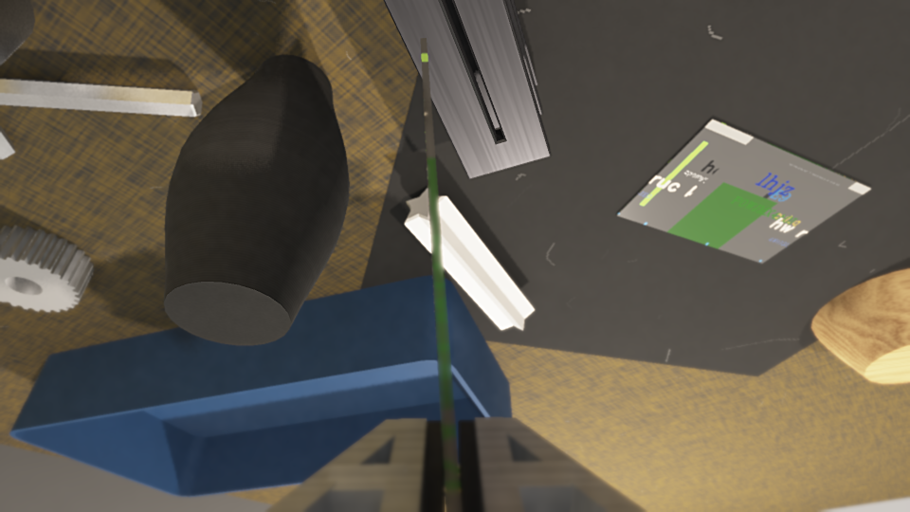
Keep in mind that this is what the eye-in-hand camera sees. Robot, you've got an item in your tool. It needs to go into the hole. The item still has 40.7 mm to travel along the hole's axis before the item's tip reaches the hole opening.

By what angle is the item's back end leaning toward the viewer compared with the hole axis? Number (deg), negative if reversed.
1
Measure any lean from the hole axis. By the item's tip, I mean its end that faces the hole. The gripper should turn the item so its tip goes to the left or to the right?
So the tip goes to the right.
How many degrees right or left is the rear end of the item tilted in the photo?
3° right.
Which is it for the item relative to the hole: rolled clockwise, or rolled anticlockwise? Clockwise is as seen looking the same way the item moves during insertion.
clockwise
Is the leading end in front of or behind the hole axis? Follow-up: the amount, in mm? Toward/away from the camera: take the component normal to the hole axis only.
behind, 0.2 mm
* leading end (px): [429, 175]
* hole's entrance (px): [467, 54]
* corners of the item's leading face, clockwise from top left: [420, 46], [426, 46], [436, 262], [432, 262]
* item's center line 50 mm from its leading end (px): [446, 441]
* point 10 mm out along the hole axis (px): [468, 78]
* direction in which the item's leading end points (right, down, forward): [-0.07, -0.77, 0.64]
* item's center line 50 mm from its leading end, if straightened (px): [425, 445]
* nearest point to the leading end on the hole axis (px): [473, 174]
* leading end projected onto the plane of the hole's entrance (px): [431, 55]
